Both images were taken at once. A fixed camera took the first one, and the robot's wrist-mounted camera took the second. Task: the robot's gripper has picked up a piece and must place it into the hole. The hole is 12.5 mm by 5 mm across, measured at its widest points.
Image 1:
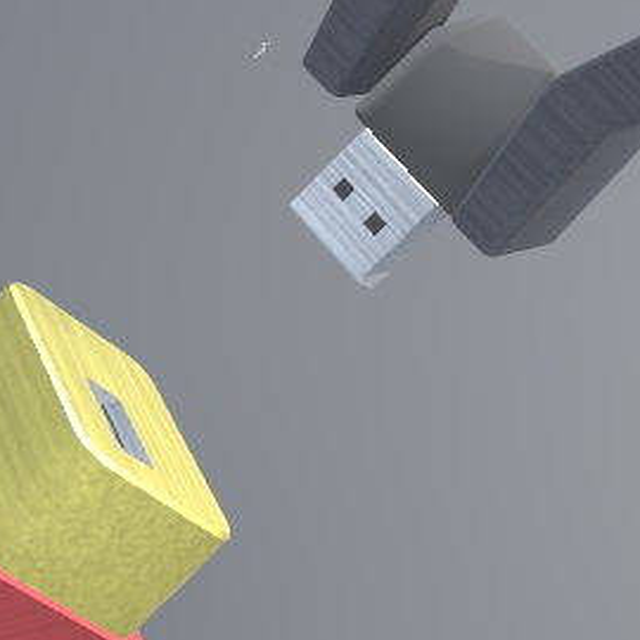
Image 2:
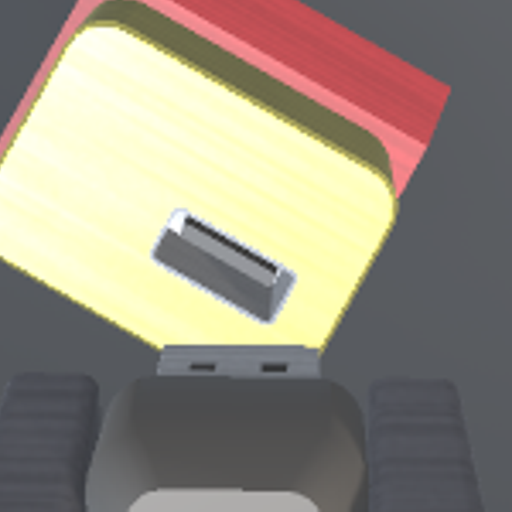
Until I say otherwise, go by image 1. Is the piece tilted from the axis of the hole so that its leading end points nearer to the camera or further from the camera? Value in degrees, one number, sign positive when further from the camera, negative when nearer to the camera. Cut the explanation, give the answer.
0
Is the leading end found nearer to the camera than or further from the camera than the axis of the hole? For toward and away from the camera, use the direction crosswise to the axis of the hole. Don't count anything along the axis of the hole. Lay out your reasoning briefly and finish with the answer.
Image 1: leading end at (328, 248), hole at (119, 422)
Image 2: leading end at (241, 373), hole at (223, 266)
Let g be the gap along the axis, d the offset away from image 1's camera, and s the offset to the right in image 1
s ≈ 2.7 mm
In image 1 it looks 28.6 mm out along the axis: 0.96 g + 0.26 d = 28.6
In image 2 it looks 7.5 mm out along the axis: 0.27 g - 0.81 d - 0.52 s = 7.5
Solving: g = 30.1 mm, d = -1.0 mm
So: nearer
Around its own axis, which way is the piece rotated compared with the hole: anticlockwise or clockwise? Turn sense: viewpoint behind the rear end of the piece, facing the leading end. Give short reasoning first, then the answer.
Across its leading end, its midline runs from (293, 209) to (363, 288)
Matched to the hole, that would run from (307, 220) to (349, 278)
So it's rolled about 29° anticlockwise
So: anticlockwise
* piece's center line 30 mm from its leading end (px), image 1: (531, 48)
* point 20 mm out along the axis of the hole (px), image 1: (246, 294)
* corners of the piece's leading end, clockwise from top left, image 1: (286, 205), (301, 214), (370, 291), (356, 284)
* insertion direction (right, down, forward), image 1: [-0.69, 0.71, 0.14]
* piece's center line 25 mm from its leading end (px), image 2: (227, 500)
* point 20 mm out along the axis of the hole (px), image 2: (211, 334)
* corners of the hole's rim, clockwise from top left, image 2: (177, 209), (295, 276), (268, 323), (151, 256)
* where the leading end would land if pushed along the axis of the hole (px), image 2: (254, 265)
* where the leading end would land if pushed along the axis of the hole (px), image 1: (135, 442)
